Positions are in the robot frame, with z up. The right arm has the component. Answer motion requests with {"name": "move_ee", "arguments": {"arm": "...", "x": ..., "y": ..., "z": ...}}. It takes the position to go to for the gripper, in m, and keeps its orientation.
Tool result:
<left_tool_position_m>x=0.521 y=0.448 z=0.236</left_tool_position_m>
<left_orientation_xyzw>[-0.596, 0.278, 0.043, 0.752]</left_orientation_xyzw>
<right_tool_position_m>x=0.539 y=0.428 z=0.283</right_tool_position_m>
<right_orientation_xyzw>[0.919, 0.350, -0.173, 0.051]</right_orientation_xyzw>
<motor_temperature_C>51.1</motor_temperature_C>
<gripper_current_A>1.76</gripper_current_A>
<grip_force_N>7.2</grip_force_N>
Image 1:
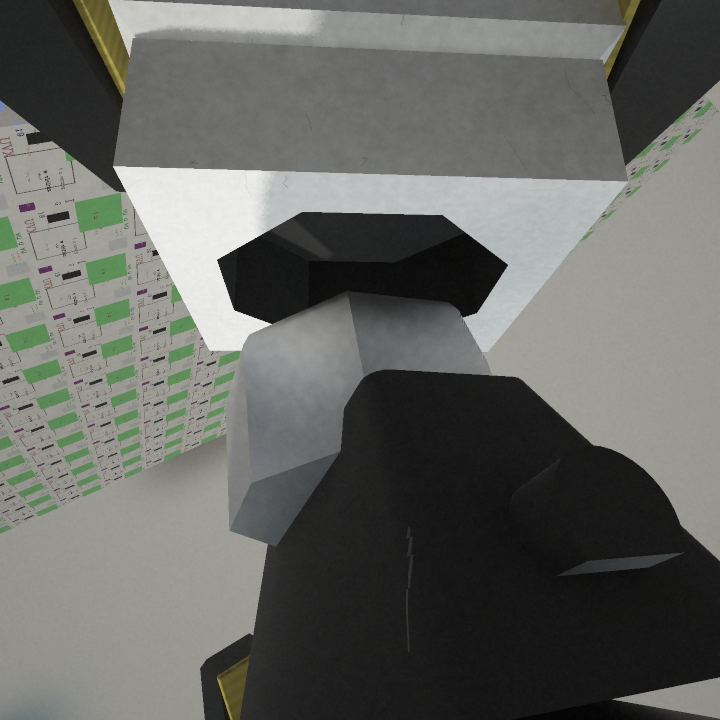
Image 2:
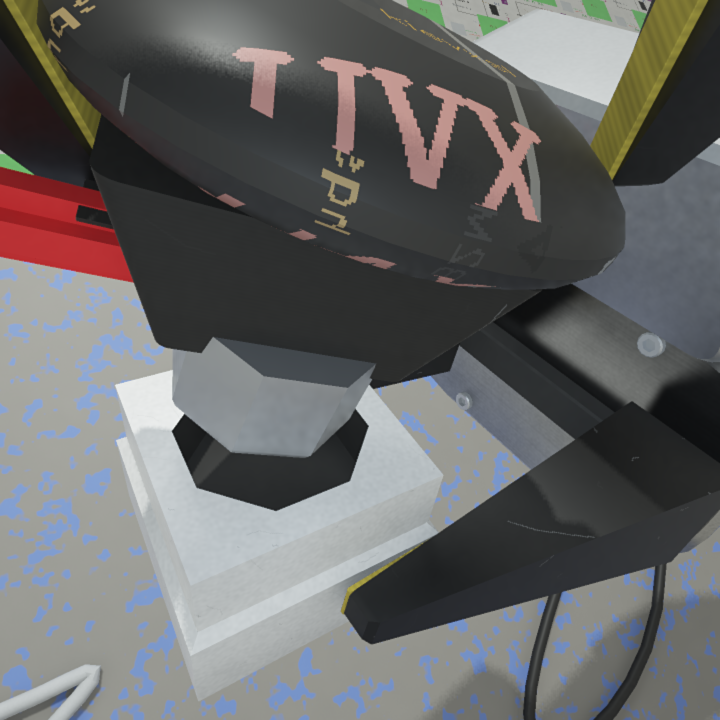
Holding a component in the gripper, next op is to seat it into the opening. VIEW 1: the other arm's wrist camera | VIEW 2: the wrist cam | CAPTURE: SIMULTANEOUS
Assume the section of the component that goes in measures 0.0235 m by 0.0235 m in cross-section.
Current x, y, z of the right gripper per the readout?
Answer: x=0.539 y=0.428 z=0.283

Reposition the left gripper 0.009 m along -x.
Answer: {"name": "move_ee", "arguments": {"arm": "left", "x": 0.512, "y": 0.448, "z": 0.236}}

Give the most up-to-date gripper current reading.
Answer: 1.76 A
